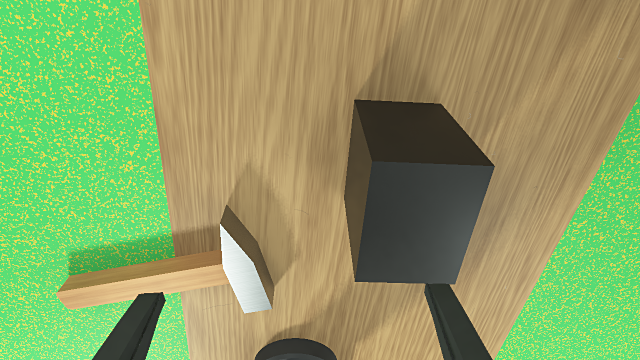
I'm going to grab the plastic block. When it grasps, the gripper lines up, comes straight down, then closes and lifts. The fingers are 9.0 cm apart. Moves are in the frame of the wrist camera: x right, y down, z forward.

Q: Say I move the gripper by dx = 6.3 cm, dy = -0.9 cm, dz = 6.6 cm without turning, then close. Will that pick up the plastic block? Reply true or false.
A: false

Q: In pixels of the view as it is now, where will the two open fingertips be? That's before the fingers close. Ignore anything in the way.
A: (337, 239) and (509, 233)

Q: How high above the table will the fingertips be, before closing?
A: 9.1 cm

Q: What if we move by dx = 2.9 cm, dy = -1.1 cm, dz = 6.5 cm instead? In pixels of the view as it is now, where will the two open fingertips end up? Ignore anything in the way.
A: (272, 235) and (445, 229)

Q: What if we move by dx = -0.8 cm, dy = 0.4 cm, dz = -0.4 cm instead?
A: (136, 310) and (405, 301)
